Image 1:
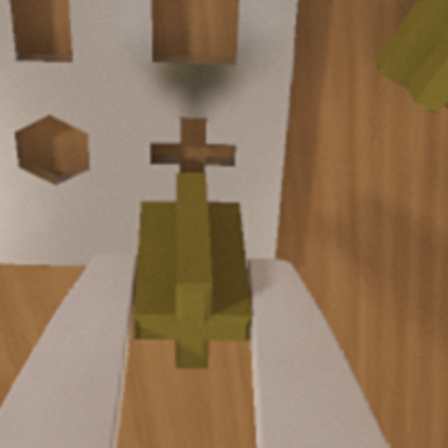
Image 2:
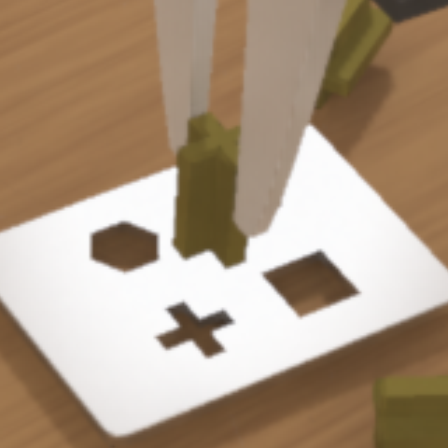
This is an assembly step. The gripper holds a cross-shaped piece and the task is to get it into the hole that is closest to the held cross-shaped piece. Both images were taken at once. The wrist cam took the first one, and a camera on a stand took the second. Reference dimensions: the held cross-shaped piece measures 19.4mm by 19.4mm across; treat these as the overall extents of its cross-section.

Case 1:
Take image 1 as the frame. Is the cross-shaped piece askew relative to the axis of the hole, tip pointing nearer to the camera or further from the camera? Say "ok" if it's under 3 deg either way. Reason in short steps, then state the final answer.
Tip at [190, 209]
30 mm back along its center line: [192, 320]
If it were straight, that would be at [185, 318]
The difference has a component of 1.8 px further from the camera
At about 4.4 px/mm, that's 1.8 / 4.4 = 0.4 mm
Its tail end leans asin(0.4 / 30) = 1° that way, so its tip points nearer to the camera
Answer: ok
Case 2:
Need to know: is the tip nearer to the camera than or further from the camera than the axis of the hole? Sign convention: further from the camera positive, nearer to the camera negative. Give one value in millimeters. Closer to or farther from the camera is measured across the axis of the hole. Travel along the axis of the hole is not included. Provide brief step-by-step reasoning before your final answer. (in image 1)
Image 1: tip at [190, 209], hole at [192, 154]
Image 2: tip at [213, 243], hole at [195, 329]
Let g be the gap along the axis, d the offset away from image 1's camera, and s the offset to the right in image 1
s ≈ -0.1 mm
In image 1 it looks 10.9 mm out along the axis: 0.54 g + 0.84 d = 10.9
In image 2 it looks 19.9 mm out along the axis: 0.71 g - 0.38 d - 0.59 s = 19.9
Solving: g = 26.0 mm, d = -3.7 mm
Answer: -3.7
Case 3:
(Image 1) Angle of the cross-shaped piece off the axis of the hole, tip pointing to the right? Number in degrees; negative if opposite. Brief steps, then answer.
Tip at [190, 209]
30 mm back along its center line: [192, 320]
If it were straight, that would be at [185, 318]
The difference has a component of 7.1 px to the right
At about 6.0 px/mm, that's 7.1 / 6.0 = 1.2 mm
Its tail end leans asin(1.2 / 30) = 2° that way, so its tip points to the left
Answer: -2
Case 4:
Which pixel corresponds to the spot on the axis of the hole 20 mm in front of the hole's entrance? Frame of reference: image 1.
[190, 206]
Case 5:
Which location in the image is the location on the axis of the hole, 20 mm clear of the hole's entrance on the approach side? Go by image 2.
[199, 267]
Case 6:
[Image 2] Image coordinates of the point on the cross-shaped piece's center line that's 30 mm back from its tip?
[221, 147]
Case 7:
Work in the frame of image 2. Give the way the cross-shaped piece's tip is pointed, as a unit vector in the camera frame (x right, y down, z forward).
[-0.09, 0.66, 0.74]
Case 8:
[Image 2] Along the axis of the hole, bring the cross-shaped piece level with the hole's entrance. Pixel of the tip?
[208, 323]
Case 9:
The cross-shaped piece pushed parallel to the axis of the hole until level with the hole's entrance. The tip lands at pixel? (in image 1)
[192, 140]
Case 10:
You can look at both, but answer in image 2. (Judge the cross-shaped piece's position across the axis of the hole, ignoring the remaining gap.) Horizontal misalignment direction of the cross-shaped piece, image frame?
right
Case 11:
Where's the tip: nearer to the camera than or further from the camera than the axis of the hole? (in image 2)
Further
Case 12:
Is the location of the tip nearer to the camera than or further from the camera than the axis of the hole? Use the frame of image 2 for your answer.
Further
